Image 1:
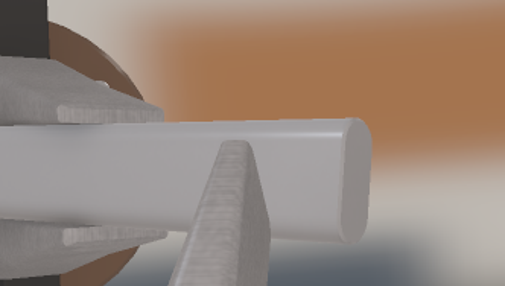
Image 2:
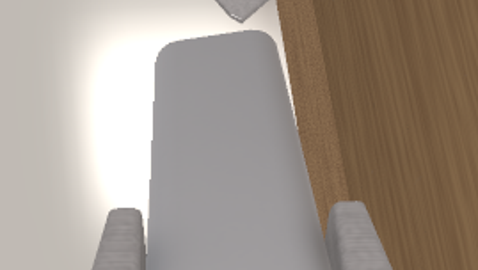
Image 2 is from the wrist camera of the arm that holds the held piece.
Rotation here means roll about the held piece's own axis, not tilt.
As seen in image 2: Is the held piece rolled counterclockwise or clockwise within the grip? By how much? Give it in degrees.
6.9° counterclockwise
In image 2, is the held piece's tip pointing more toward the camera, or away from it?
Away
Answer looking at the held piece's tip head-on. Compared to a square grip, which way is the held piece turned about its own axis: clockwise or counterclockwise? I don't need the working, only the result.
Clockwise
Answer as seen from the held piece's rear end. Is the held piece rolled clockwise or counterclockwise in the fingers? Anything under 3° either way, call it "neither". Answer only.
Counterclockwise
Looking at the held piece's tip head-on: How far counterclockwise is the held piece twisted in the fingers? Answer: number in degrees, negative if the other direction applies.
-6.9
